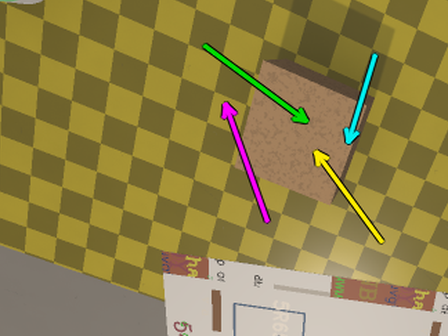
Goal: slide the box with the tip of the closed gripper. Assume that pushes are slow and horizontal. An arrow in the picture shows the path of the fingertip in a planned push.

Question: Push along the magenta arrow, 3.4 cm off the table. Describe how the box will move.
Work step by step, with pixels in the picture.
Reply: The push goes from (267, 220) to (225, 104).
In the picture, it goes mostly up.
The center of mass is at (308, 130). Projected to the push's height, it's at (303, 133).
The push's line passes left of the center of mass.
Pushing up, left of the center of mass, turns it clockwise.
Answer: It slides, and turns clockwise by about 40° (seen from above).
